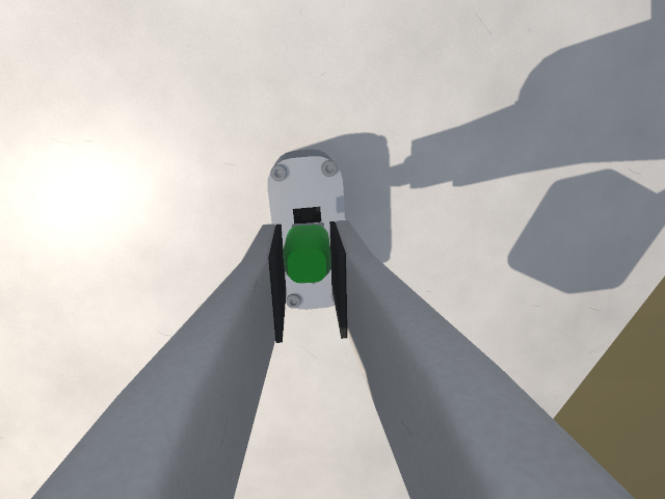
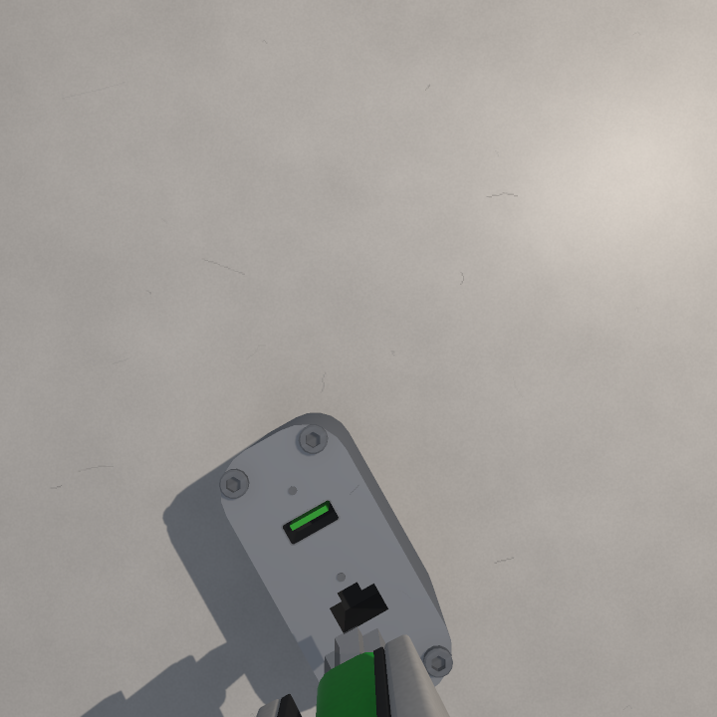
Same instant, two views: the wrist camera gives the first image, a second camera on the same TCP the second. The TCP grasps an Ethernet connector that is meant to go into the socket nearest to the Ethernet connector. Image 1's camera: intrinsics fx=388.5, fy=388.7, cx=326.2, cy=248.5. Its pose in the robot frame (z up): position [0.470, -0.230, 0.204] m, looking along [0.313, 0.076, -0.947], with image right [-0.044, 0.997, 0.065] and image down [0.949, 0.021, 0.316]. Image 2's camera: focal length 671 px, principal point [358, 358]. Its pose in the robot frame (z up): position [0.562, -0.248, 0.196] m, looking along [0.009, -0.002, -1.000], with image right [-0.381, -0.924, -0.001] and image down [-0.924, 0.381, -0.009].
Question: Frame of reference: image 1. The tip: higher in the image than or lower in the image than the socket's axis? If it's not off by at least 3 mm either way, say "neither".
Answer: neither

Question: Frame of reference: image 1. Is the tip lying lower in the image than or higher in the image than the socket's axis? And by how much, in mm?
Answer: 0.0 mm

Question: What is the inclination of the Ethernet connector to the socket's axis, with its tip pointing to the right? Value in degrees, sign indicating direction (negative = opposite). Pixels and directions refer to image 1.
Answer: 2

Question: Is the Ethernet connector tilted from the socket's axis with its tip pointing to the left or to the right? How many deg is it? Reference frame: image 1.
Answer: Right, 2 deg

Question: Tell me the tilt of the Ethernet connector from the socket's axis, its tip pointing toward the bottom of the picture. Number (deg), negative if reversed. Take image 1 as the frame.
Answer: 1

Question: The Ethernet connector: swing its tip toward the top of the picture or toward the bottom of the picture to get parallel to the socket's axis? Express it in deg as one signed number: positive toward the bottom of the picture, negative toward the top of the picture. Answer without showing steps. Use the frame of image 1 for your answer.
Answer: -1

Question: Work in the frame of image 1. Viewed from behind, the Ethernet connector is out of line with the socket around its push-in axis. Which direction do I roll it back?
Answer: Counterclockwise

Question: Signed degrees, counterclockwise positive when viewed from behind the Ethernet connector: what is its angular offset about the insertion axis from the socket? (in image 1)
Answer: -2

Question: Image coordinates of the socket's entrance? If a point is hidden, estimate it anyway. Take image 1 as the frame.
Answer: [307, 215]

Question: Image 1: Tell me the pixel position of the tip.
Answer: [308, 231]

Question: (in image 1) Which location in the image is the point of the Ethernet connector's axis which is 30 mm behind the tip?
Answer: [307, 257]

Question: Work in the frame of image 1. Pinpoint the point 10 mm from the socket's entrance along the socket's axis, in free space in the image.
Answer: [307, 221]

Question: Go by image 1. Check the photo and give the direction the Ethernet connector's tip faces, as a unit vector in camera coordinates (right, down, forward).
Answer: [-0.03, -0.30, 0.95]

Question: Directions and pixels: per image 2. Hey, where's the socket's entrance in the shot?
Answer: [359, 608]

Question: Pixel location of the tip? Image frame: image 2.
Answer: [358, 656]

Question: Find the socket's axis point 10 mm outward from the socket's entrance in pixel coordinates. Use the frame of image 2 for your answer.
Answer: [359, 625]

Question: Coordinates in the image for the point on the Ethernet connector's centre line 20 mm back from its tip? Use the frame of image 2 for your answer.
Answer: [362, 708]

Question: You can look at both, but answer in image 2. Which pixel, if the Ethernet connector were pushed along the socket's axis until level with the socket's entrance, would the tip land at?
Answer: [358, 608]

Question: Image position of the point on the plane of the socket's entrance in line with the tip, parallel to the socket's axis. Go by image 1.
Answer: [307, 215]
